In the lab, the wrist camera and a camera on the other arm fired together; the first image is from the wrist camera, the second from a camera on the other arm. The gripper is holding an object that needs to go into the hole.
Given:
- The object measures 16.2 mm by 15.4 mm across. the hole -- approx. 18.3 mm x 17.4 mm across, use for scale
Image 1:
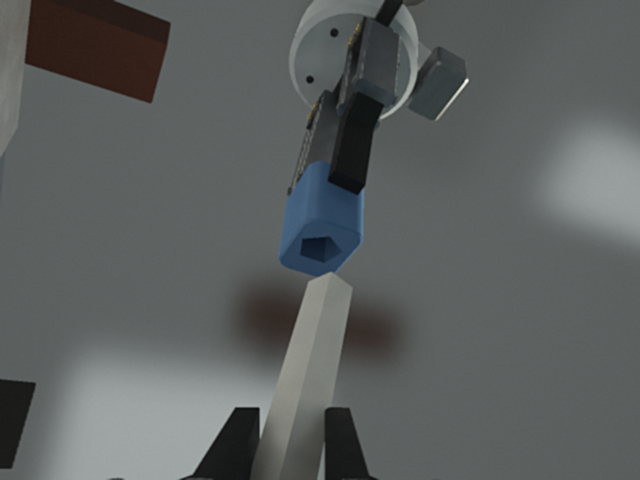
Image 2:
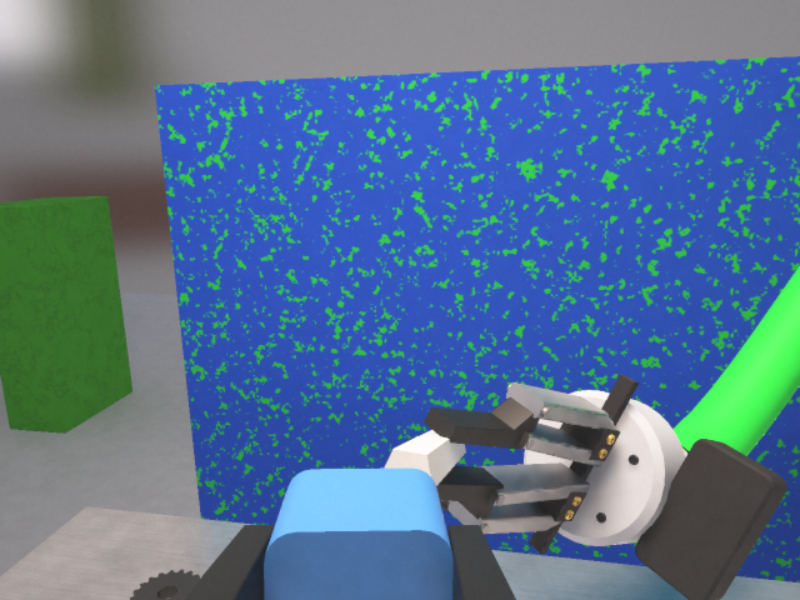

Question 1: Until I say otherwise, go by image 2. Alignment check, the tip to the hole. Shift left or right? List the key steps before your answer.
Tip at (406, 476), hole at (368, 520)
Gap along the axis ≈ 25.8 mm
Pushed straight in, it lands at (411, 516)
Its miss has a component of 43.2 px right
Scale that way ≈ 4.03 px/mm
Offset = 43.2 / 4.03 = 10.7 mm
Answer: Left
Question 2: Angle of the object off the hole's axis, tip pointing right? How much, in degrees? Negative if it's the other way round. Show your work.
Tip at (406, 476)
50 mm back along its center line: (431, 456)
If it were straight, that would be at (399, 423)
The difference has a component of 30.1 px right
At about 2.72 px/mm, that's 30.1 / 2.72 = 11.1 mm
Its tail end leans asin(11.1 / 50) = 13° that way, so its tip points left
Answer: -13
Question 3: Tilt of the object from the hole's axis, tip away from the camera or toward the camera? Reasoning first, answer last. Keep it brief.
Tip at (406, 476)
50 mm back along its center line: (431, 456)
If it were straight, that would be at (399, 423)
The difference has a component of 32.3 px away from the camera
At about 2.64 px/mm, that's 32.3 / 2.64 = 12.2 mm
Its tail end leans asin(12.2 / 50) = 14° that way, so its tip points toward the camera
Answer: Toward
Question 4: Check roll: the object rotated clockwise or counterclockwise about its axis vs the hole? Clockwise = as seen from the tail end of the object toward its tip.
Counterclockwise
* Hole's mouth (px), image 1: (319, 249)
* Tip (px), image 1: (330, 290)
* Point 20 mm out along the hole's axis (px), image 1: (316, 290)
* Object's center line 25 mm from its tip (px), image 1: (318, 337)
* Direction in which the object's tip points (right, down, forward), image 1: [0.17, -0.54, 0.83]
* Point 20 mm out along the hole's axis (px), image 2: (369, 487)
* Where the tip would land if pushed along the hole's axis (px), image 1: (333, 235)
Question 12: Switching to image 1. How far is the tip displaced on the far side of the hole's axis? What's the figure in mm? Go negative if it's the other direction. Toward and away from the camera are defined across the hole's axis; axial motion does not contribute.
-9.5
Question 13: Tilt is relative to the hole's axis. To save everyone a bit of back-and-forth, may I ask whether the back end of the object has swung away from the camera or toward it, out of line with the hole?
Toward
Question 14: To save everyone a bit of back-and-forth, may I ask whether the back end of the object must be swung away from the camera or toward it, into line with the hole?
Away
